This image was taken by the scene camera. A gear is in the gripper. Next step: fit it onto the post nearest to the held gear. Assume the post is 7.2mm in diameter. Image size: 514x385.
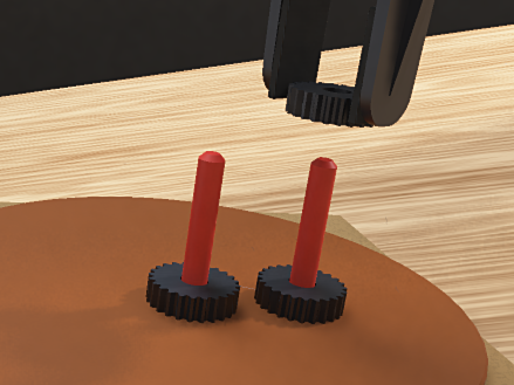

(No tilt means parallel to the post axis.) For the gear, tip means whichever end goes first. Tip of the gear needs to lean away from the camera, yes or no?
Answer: Yes
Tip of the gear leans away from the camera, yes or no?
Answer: No
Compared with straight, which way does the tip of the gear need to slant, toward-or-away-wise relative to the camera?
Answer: Away from the camera
